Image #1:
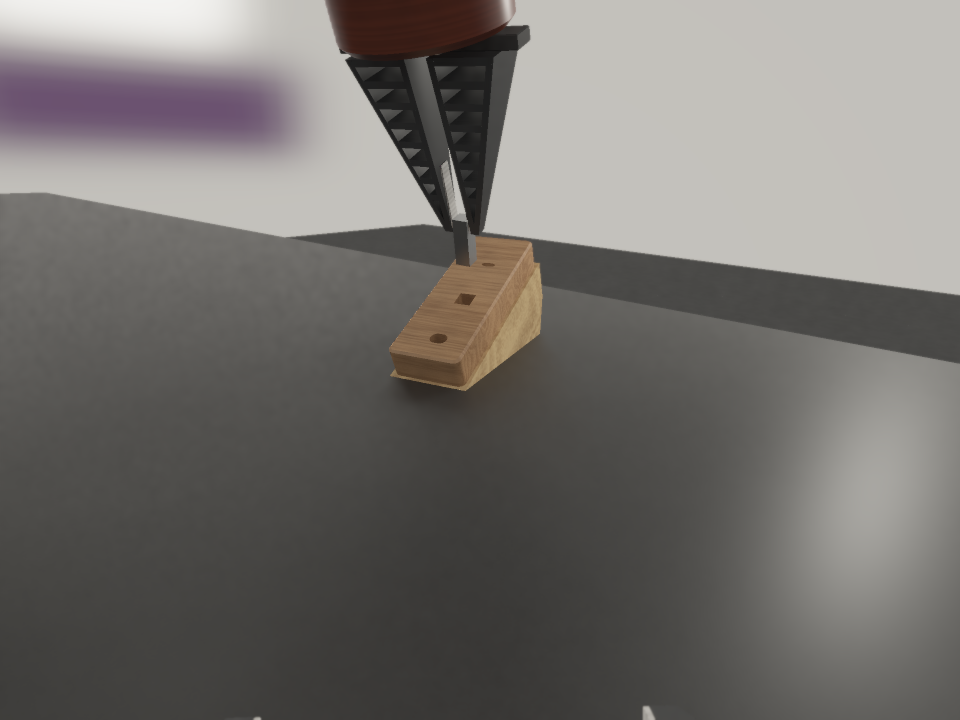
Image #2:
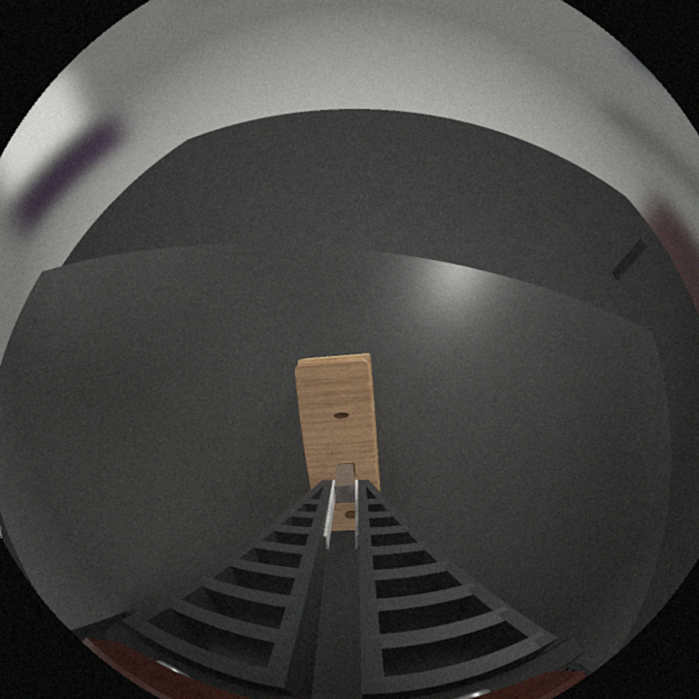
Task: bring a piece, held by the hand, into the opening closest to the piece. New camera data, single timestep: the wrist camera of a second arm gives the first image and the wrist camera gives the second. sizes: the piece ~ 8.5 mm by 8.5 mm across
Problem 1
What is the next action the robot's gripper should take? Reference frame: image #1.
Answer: Swing the piece's tail end 6 deg left and 3 deg towards the camera, pivoting on its tip. Turn it 3 deg counterclockwise, as seen from its tail end. Move the piece 4.9 mm left and 7.6 mm towards the camera. Then guide it straight in.
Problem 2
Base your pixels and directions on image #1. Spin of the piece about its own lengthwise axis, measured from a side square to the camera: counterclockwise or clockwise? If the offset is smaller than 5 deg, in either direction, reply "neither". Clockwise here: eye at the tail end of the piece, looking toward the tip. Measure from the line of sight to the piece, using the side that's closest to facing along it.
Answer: clockwise
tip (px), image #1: (466, 262)
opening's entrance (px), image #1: (465, 299)
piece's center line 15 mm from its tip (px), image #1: (464, 237)
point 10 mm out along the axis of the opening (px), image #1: (462, 284)
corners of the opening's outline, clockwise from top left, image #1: (460, 293), (476, 295), (469, 305), (453, 303)
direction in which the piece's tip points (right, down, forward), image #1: [0.06, 0.79, 0.62]
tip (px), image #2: (344, 471)
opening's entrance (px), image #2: (347, 470)
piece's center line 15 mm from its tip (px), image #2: (345, 483)
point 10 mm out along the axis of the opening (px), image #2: (346, 478)
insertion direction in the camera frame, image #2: [0.00, 0.01, 1.00]
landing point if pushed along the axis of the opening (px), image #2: (346, 456)
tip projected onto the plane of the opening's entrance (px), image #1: (471, 289)
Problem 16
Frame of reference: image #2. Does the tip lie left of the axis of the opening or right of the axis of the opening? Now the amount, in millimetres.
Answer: 1.1 mm left
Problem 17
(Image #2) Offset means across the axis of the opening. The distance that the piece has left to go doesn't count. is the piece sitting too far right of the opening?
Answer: no
